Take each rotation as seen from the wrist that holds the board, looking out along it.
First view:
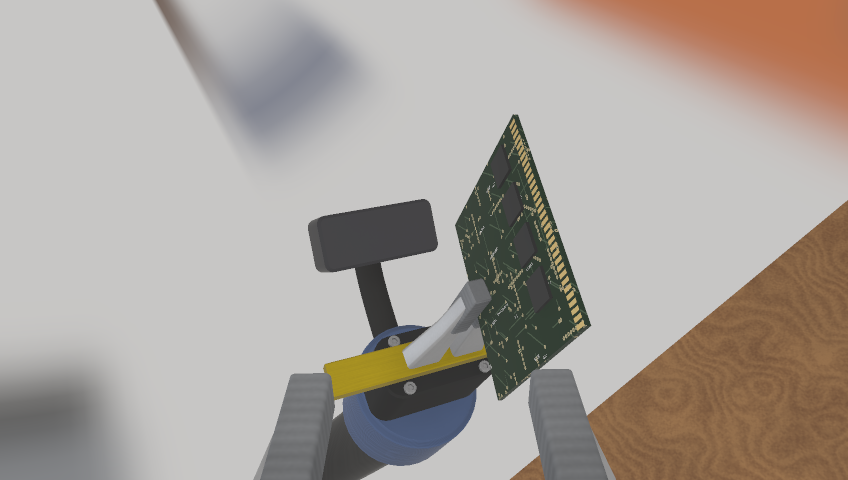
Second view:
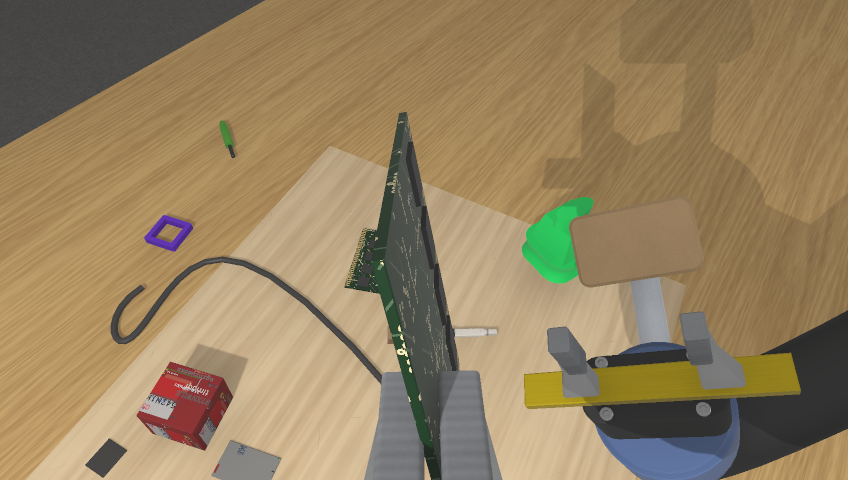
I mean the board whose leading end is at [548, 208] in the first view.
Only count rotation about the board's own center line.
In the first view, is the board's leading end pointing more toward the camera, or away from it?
Toward

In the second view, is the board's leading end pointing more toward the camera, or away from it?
Away

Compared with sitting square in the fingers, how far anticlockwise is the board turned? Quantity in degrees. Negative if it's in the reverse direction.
10
